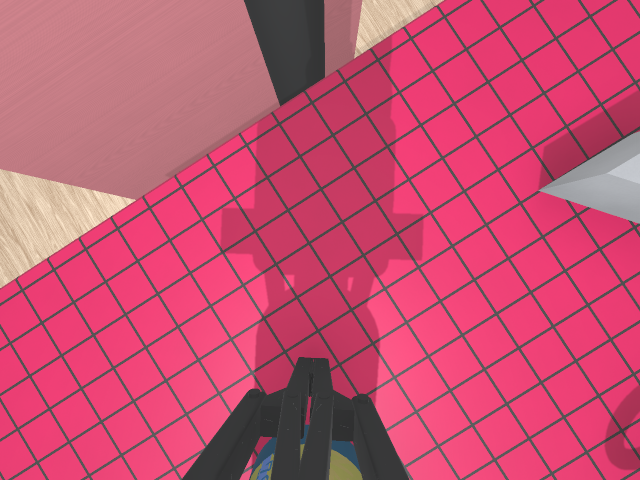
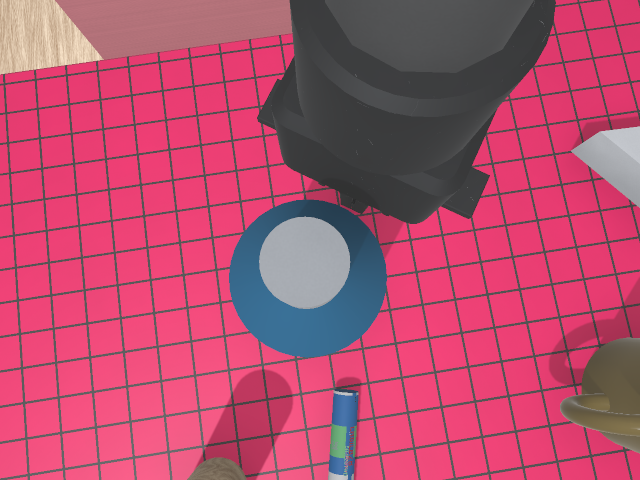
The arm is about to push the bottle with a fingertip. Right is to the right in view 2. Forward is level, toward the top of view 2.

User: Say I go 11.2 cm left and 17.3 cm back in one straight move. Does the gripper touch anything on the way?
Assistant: Yes
